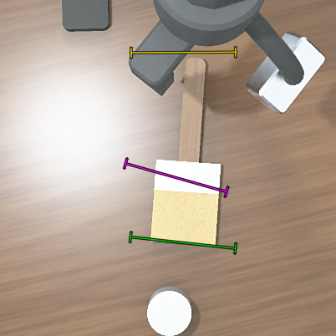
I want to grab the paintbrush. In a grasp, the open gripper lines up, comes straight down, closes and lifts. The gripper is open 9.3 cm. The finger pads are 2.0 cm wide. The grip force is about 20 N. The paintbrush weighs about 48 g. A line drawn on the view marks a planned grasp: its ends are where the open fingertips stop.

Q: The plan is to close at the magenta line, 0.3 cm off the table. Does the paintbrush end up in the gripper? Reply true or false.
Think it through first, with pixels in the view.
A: Open fingertips: (125, 163) and (226, 191)
Way in: clear.
The fingers overlap it by 1.0 cm from their tips.
Width at the pads: 5.9 cm
Once gripped, the pads press on it about 5° from head-on.
Weight: about 48 g
Center of mass: (187, 170), 1.2 cm horizontally from the middle of where it's gripped
The pads can hold that.
Answer: true
